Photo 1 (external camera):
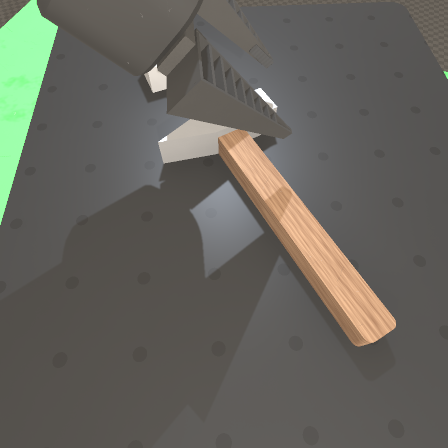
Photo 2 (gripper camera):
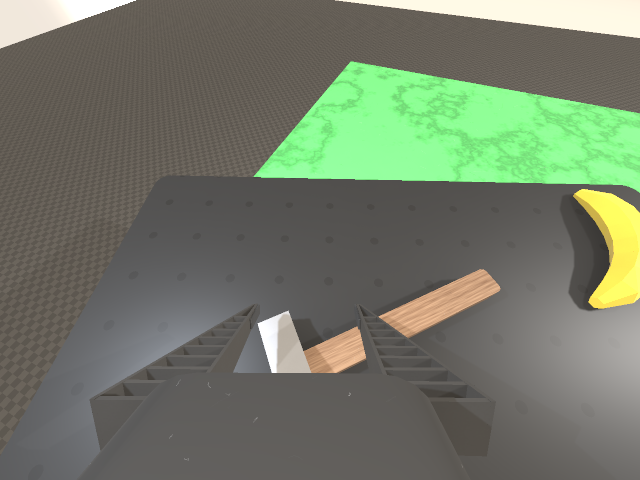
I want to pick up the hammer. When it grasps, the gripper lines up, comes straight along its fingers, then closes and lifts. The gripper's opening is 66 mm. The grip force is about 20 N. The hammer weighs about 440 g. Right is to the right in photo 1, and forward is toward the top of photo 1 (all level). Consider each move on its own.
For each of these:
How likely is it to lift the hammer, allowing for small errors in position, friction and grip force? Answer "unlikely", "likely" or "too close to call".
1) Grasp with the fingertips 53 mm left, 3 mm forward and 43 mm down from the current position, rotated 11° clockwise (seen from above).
too close to call
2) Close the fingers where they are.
unlikely
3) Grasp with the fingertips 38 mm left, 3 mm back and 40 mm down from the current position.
likely
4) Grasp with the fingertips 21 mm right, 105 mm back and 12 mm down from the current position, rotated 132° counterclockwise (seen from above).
unlikely
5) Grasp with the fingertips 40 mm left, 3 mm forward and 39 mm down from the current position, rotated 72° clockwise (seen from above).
unlikely
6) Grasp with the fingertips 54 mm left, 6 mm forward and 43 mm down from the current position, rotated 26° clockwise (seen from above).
unlikely
